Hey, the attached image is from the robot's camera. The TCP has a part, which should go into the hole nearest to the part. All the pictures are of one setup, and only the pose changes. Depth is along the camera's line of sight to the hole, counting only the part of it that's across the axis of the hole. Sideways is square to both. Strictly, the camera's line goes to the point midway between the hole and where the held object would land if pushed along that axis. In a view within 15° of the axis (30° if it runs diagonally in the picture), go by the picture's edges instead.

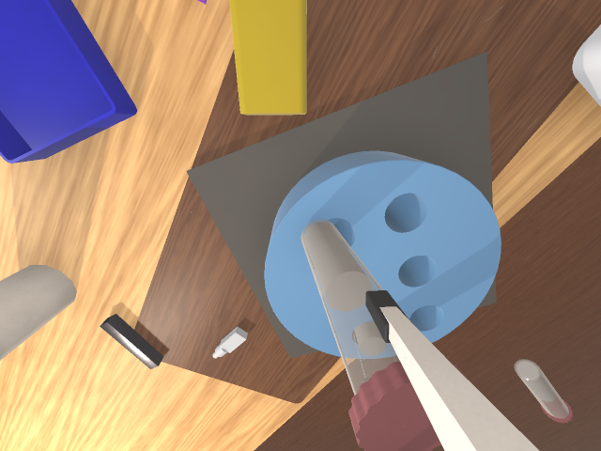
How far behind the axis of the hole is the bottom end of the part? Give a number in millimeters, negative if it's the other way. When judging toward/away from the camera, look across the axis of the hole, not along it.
-5.7
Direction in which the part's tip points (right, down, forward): [-0.14, -0.36, 0.92]
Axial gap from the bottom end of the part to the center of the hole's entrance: 1.8 mm

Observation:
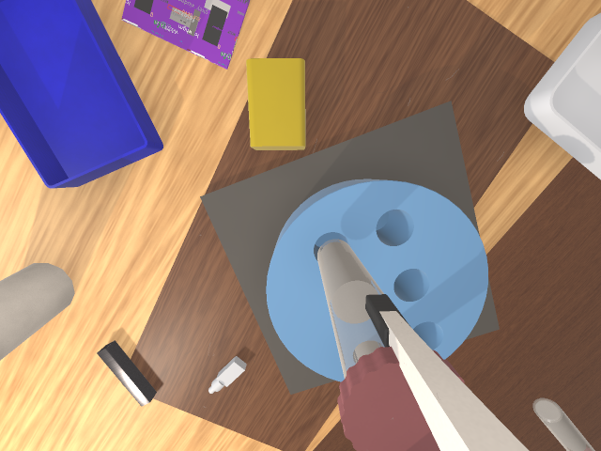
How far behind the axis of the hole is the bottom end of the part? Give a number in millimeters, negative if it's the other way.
0.0
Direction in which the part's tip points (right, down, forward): [-0.01, -0.21, 0.98]
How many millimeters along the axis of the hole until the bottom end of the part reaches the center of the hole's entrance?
Can't tell exactly at this size: roughly 0 to 21 mm. A closer look would help.
